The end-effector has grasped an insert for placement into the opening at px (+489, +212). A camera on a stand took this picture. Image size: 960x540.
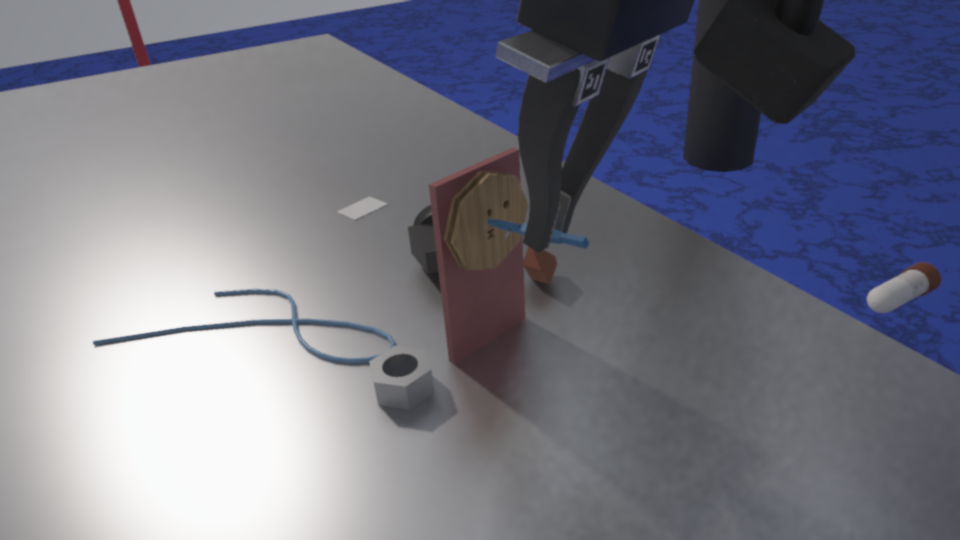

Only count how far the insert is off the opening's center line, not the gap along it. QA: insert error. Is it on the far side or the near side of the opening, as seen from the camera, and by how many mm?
Near side, 1 mm
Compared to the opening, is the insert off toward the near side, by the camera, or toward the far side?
Toward the near side, 1 mm.
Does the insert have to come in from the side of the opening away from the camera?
No
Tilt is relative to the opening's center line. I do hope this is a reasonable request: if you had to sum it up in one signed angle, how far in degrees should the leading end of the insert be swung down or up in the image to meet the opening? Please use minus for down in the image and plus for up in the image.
+8.3°
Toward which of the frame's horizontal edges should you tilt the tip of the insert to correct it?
Toward the top edge
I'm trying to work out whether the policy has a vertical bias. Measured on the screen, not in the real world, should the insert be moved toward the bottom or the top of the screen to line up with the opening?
Top
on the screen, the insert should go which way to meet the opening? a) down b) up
b
